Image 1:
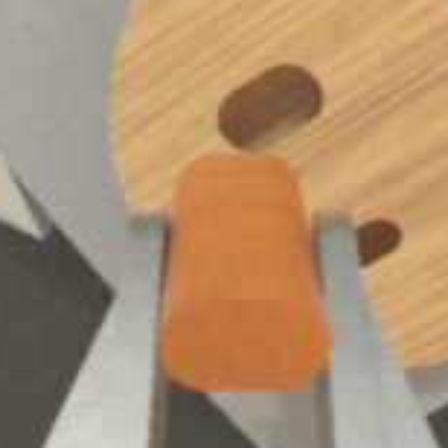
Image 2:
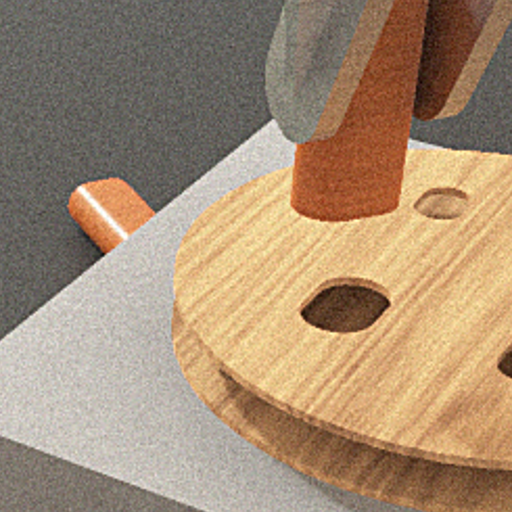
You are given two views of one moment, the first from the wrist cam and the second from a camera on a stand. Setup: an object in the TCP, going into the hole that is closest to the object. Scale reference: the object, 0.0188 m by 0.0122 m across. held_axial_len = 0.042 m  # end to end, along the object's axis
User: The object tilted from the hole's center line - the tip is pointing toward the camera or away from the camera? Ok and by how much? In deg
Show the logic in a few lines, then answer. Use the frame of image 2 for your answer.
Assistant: If it were straight, the object would be seen about 63° from end-on
It's seen about 65° from end-on
Its rear end leans 65 - 63 = 2° away from the camera, so its tip points toward the camera
=> Toward, 2°
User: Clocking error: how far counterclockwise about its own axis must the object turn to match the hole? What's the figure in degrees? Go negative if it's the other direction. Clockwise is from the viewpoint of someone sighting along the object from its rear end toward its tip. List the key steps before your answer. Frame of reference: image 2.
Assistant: Across its tip, its midline runs from (295, 211) to (392, 194)
Matched to the hole, that would run from (320, 223) to (367, 182)
So it's rolled about 35° clockwise
=> 35
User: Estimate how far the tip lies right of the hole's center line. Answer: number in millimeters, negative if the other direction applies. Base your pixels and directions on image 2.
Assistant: -2.1
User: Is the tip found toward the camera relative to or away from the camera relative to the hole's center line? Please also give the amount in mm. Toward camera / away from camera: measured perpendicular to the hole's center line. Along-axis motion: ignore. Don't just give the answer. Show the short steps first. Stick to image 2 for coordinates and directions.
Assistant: Image 2: tip at (344, 202), hole at (346, 304)
Image 1: tip at (237, 190), hole at (270, 110)
Let g be the gap along the axis, d the offset away from image 2's camera, and s the offset to the right in image 2
s ≈ -2.1 mm
In image 2 it looks 16.6 mm out along the axis: 0.86 g + 0.51 d = 16.6
In image 1 it looks 11.7 mm out along the axis: 0.34 g - 0.74 d + 0.59 s = 11.7
Solving: g = 23.3 mm, d = -6.8 mm
=> Toward, 6.8 mm
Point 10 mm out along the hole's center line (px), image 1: (271, 131)
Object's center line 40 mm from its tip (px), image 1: (244, 338)
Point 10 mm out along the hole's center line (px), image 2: (351, 254)
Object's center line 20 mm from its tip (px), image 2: (358, 88)
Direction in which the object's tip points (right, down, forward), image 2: [-0.04, 0.84, 0.54]
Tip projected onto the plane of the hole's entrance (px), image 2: (331, 323)
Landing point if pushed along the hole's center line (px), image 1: (238, 134)
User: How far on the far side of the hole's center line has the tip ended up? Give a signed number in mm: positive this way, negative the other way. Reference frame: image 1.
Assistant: 4.4
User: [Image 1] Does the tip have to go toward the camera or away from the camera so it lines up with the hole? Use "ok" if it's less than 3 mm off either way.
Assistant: Toward
